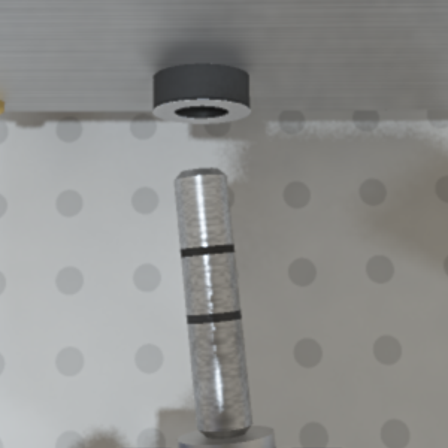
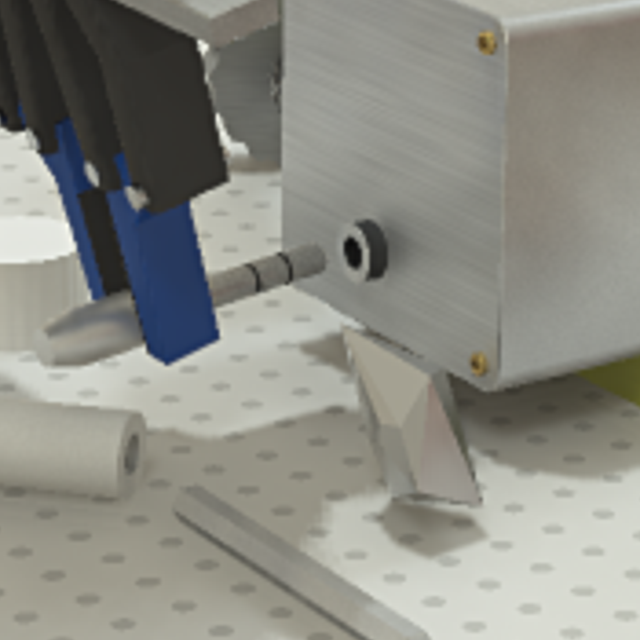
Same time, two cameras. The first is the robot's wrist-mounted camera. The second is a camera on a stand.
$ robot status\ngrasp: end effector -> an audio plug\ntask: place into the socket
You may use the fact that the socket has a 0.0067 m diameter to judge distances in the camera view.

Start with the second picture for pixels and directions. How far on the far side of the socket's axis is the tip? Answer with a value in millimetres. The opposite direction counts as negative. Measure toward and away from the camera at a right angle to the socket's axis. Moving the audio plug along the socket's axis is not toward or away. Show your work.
The second picture: tip at (320,256), socket at (353,253)
The first picture: tip at (199,170), socket at (201,112)
Let g be the gap along the axis, d the offset away from the second picture's camera, and s the offset downward in the second picture
s ≈ -0.7 mm
In the second picture it looks 6.3 mm out along the axis: 0.86 g + 0.51 d = 6.3
In the first picture it looks -0.3 mm across the axis (right is positive): -0.93 d + 0.37 s = -0.3
Solving: g = 7.3 mm, d = 0.0 mm
So: 0.0
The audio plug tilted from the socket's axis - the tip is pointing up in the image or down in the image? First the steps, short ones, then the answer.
Tip at (320,256)
50 mm back along its center line: (102,328)
If it were straight, that would be at (88,303)
The difference has a component of 28.0 px down in the image
At about 5.44 px/mm, that's 28.0 / 5.44 = 5.1 mm
Its back end leans asin(5.1 / 50) = 6° that way, so its tip points up in the image
So: Up
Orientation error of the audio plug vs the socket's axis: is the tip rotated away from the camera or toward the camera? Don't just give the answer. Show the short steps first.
If it were straight, the audio plug would be seen about 60° from end-on
It's seen about 57° from end-on
Its back end leans 60 - 57 = 3° toward the camera, so its tip points away from the camera
So: Away
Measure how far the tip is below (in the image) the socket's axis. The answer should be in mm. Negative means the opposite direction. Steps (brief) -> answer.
Tip at (320,256), socket at (353,253)
Gap along the axis ≈ 7.3 mm
Pushed straight in, it lands at (352,249)
Its miss has a component of 3.6 px up in the image
Scale that way ≈ 5.1 px/mm
Offset = 3.6 / 5.1 = 0.7 mm
So: -0.7
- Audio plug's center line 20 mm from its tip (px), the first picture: (216,343)
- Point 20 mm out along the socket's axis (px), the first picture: (202,279)
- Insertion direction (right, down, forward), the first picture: [0.00, -0.96, 0.26]
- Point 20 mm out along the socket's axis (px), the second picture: (264,271)
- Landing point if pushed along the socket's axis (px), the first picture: (199,110)
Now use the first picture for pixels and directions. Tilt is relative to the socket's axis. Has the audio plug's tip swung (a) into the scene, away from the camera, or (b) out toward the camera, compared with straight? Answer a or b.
b
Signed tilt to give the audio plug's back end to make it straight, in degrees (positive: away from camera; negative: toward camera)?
-4°
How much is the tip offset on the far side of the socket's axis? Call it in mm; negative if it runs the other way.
-0.6
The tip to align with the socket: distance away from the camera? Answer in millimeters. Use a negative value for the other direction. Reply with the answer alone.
0.6
